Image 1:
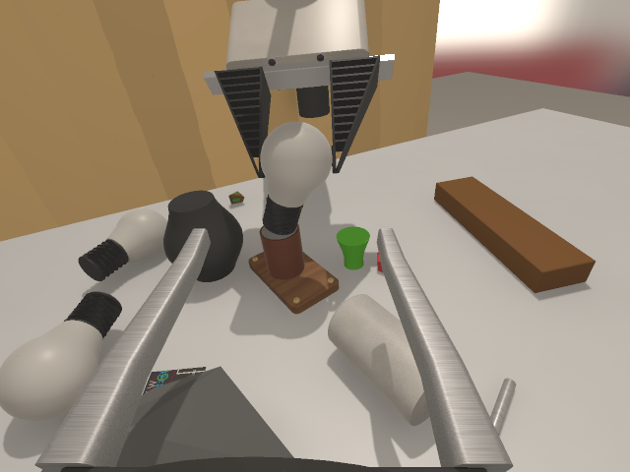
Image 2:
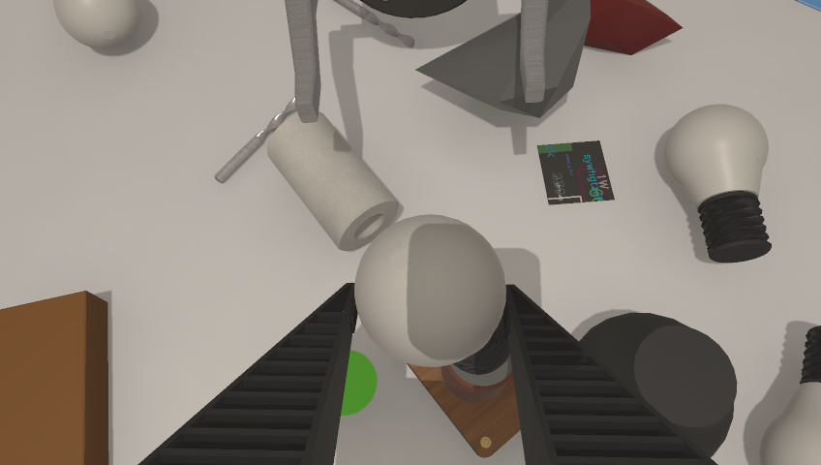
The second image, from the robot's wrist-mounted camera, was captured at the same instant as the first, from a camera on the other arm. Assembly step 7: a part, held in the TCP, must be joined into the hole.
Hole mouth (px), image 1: (279, 229)
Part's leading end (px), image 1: (279, 224)
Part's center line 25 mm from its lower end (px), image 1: (286, 197)
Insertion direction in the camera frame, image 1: [0.09, 0.82, 0.57]
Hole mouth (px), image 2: (481, 350)
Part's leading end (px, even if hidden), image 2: (480, 342)
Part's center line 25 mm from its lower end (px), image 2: (460, 321)
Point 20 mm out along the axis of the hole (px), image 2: (486, 338)
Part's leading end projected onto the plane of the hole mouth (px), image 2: (479, 345)
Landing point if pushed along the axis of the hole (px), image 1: (280, 230)
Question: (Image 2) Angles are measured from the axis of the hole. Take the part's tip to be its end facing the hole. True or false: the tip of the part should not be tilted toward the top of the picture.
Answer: False
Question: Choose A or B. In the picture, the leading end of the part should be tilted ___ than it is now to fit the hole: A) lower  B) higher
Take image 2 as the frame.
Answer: B
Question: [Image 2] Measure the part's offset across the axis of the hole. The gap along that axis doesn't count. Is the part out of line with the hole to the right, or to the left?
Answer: left
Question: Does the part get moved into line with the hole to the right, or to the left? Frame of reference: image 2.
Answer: right
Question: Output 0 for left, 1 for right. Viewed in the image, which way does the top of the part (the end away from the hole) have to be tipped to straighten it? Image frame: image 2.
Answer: 1
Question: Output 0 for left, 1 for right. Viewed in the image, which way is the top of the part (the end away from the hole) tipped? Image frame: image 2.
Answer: 0
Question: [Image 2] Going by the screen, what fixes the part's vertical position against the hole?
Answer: Bring it lower
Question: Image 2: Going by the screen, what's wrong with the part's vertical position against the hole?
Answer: It's high
